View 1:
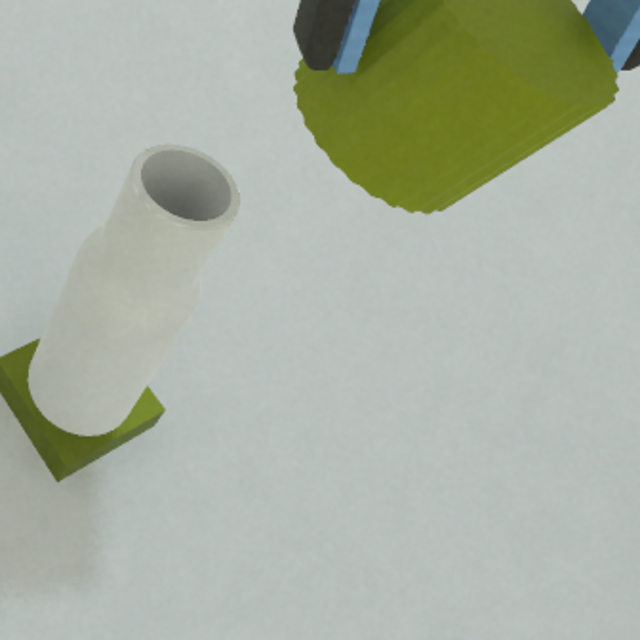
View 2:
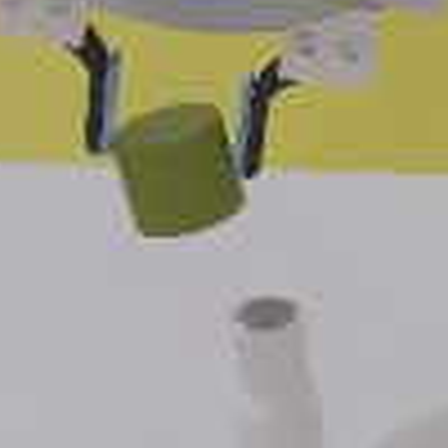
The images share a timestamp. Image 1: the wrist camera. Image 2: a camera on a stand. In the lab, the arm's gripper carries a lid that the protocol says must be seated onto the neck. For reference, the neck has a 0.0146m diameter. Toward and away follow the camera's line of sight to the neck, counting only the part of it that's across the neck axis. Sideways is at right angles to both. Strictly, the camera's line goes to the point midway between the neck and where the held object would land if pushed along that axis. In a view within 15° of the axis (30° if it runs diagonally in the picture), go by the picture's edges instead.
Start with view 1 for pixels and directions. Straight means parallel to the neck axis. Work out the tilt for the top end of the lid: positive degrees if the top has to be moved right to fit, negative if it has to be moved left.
-14°
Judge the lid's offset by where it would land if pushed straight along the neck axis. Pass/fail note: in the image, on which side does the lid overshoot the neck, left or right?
Right
